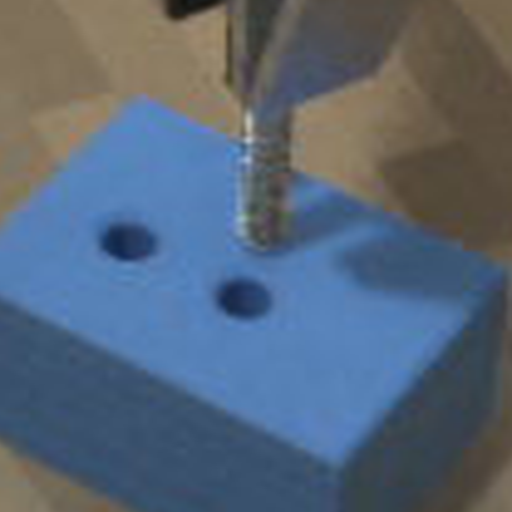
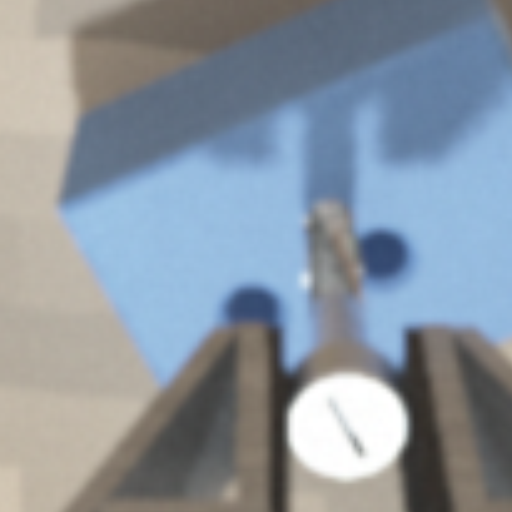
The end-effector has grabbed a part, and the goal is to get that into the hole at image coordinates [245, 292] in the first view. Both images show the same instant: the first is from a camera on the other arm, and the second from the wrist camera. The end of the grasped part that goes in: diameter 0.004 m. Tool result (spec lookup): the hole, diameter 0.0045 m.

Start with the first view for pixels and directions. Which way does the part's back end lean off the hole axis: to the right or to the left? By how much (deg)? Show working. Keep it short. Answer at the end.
Tip at (260,232)
10 mm back along its center line: (266,140)
If it were straight, that would be at (266,140)
The difference has a component of 0.0 px to the right
At about 12.89 px/mm, that's 0.0 / 12.89 = 0.0 mm
Its back end leans asin(0.0 / 10) = 0° that way
=> 0°
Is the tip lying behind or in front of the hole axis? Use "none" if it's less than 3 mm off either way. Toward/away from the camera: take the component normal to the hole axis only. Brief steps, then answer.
The first view: tip at (260,232), hole at (245,292)
The second view: tip at (329,222), hole at (381,259)
Let g be the gap along the axis, d the offset away from the first view's camera, and s the offset to the right in the first view
s ≈ 0.9 mm
In the first view it looks 4.8 mm out along the axis: 0.7 g + 0.71 d = 4.8
In the second view it looks -3.2 mm out along the axis: 0.48 g - 0.59 d - 0.65 s = -3.2
Solving: g = 1.3 mm, d = 5.5 mm
=> behind
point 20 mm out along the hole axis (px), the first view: (256,104)
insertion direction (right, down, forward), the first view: [-0.02, 0.72, 0.70]
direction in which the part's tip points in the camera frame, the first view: [-0.02, 0.72, 0.70]
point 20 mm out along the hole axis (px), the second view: (400,404)
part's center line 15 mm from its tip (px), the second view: (338,325)
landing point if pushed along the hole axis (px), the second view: (329,215)
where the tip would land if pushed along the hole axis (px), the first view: (260,244)
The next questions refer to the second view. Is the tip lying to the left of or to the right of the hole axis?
left
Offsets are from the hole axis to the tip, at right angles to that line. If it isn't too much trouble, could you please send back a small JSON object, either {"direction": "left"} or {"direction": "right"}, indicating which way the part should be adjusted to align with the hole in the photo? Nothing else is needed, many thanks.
{"direction": "right"}
